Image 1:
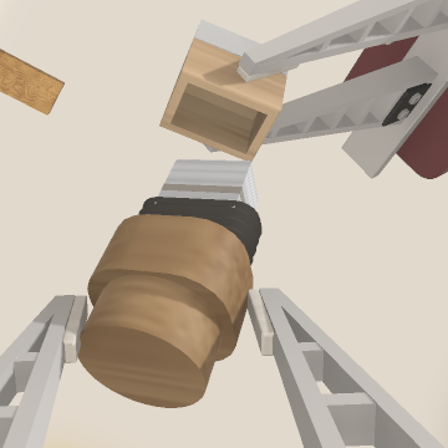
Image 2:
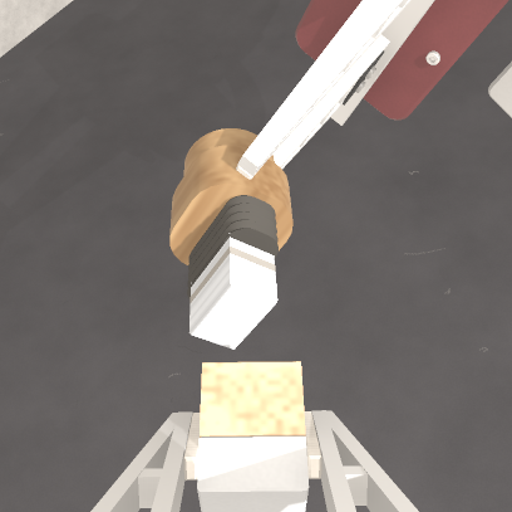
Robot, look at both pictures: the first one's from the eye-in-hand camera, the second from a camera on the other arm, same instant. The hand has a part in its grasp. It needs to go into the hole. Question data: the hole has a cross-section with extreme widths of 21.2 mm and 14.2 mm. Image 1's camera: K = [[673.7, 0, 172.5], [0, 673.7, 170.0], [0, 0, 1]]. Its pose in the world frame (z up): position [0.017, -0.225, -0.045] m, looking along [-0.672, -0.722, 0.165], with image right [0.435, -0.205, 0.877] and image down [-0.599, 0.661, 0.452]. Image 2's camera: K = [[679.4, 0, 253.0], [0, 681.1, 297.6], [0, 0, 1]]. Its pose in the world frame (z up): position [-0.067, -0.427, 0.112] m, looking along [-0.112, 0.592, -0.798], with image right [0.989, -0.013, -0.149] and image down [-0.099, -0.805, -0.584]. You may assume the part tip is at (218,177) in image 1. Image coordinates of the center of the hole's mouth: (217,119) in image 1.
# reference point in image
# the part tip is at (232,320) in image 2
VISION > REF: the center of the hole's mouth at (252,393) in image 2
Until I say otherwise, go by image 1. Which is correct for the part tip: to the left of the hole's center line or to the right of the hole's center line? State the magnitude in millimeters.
Right, 3.8 mm
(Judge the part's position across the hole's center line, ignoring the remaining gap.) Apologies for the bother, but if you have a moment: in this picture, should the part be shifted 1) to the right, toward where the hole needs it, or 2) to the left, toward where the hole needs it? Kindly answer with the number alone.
2
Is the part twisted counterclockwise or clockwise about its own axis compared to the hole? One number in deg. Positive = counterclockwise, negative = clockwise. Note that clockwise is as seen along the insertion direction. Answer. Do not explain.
+31.6
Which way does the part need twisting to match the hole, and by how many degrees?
Clockwise, 31.6°
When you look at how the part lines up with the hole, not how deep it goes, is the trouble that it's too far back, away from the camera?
Yes
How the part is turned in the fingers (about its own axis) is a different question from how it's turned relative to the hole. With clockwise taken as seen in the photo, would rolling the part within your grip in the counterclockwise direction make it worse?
Yes
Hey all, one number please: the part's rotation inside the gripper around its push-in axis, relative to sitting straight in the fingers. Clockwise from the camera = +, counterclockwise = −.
-12.5°
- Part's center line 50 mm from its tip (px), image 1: (147,349)
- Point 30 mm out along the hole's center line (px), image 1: (194,201)
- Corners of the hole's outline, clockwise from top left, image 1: (187,82), (267,114), (245,154), (170,123)
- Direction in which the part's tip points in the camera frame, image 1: [0.31, -0.63, 0.71]
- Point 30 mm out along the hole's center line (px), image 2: (250,281)
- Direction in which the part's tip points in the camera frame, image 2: [0.04, 0.74, -0.68]
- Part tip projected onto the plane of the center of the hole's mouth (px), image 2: (231,383)
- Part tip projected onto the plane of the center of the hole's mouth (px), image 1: (228,137)
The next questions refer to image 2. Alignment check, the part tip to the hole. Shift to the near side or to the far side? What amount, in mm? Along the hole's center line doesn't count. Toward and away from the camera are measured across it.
Far side, 4.4 mm
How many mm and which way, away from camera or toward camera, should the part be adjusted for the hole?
4.4 mm away from the camera.
